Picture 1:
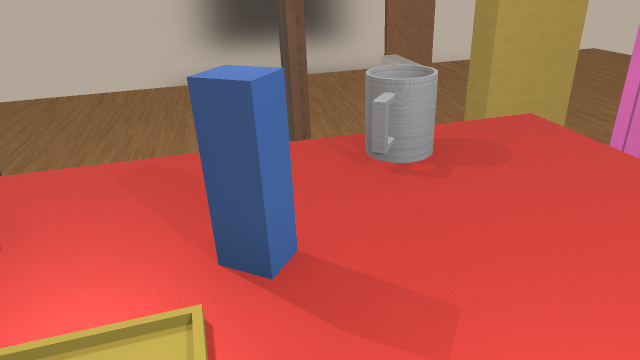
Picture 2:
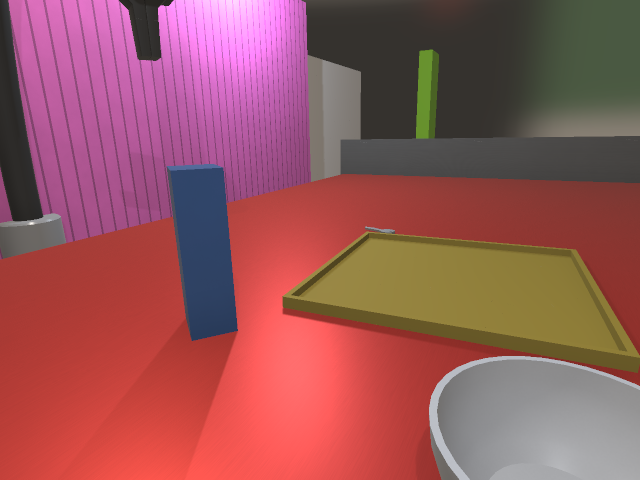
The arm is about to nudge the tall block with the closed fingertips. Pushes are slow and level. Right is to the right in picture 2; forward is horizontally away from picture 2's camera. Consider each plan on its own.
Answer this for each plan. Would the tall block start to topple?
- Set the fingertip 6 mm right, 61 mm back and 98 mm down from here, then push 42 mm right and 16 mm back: Yes
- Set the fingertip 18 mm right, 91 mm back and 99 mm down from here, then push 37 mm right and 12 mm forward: Yes
